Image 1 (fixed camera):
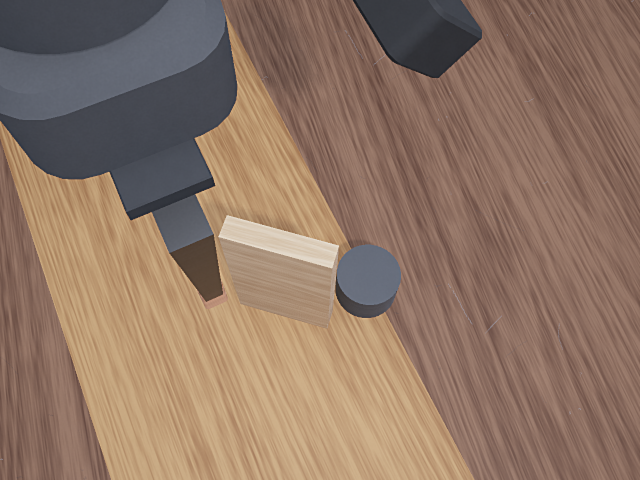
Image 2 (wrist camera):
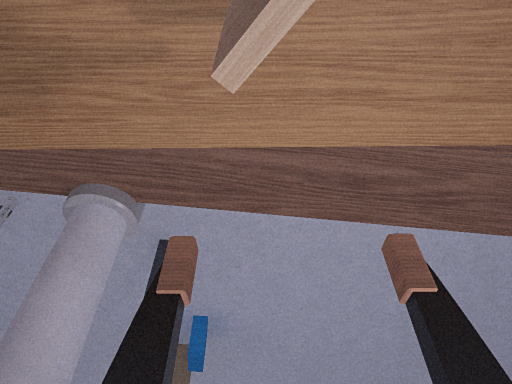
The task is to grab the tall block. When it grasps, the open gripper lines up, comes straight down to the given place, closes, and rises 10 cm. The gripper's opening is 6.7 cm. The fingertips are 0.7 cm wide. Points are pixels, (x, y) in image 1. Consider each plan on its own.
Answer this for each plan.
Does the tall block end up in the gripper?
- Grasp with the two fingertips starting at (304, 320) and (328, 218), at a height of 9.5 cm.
Yes
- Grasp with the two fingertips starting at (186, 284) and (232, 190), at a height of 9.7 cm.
No
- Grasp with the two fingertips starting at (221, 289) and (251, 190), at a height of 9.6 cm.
Yes
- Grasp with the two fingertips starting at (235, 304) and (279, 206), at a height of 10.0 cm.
Yes
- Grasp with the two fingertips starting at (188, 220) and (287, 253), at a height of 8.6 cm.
No
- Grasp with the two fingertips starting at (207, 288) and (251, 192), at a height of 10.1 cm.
Yes
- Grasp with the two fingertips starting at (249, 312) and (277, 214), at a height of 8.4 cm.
Yes
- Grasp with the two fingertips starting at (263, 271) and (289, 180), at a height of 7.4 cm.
No
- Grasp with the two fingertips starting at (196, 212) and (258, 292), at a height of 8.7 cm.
No
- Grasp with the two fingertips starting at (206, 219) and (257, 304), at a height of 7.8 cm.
No
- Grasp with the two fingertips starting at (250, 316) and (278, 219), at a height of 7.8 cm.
Yes
